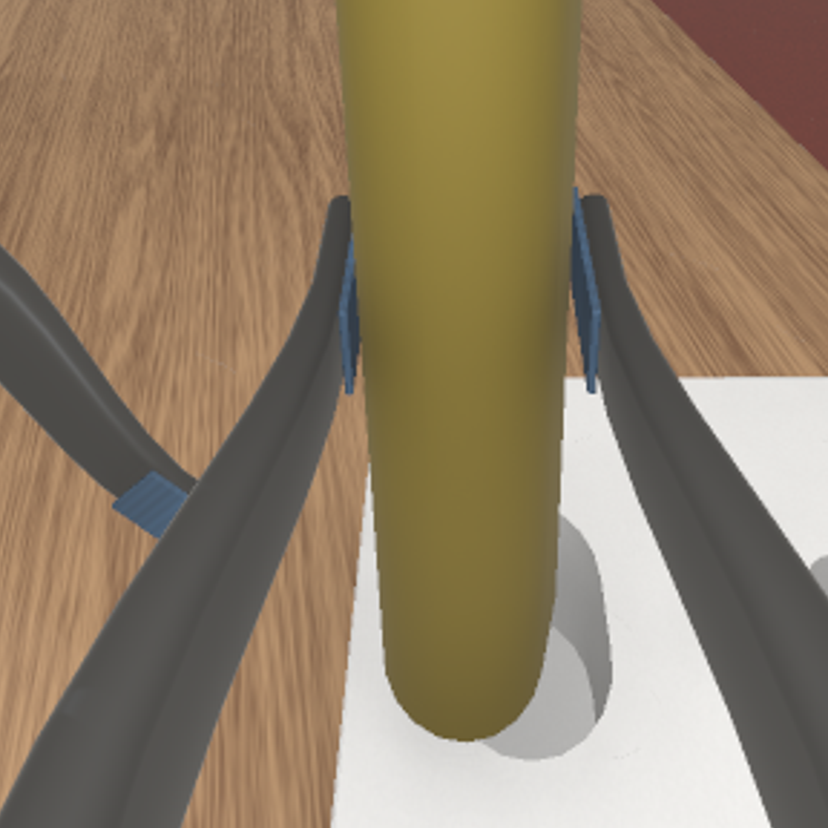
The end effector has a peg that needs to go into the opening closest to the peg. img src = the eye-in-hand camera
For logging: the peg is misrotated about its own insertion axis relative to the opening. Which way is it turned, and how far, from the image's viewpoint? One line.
clockwise 17 degrees
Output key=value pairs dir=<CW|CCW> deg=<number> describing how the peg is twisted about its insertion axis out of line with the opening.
dir=CW deg=17
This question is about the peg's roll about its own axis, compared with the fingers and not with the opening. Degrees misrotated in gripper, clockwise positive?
+17°
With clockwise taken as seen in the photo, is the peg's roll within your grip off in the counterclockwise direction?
No
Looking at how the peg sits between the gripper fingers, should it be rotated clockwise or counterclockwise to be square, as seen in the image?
Counterclockwise
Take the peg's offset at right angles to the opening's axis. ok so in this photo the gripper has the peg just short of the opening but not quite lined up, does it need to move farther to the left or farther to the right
farther to the right
